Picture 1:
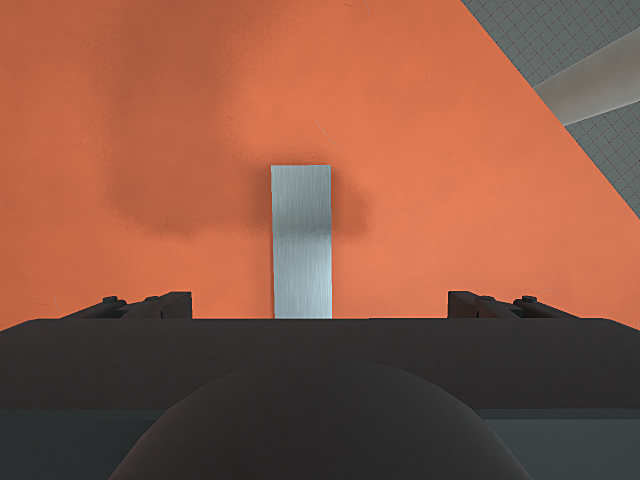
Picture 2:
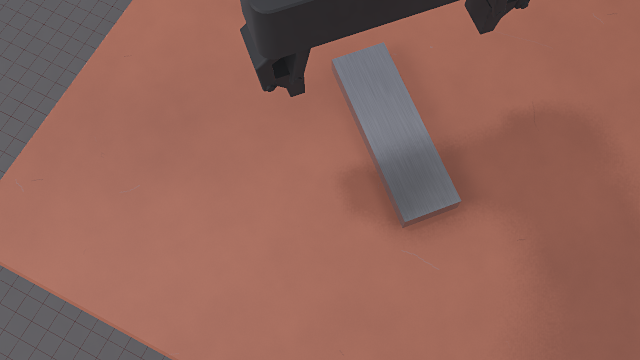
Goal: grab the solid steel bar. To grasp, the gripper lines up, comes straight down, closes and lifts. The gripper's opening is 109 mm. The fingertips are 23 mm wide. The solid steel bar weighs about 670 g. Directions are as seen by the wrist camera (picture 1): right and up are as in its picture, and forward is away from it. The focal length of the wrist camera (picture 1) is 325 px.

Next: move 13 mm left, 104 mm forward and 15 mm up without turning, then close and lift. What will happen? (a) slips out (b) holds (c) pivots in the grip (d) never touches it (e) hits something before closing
b
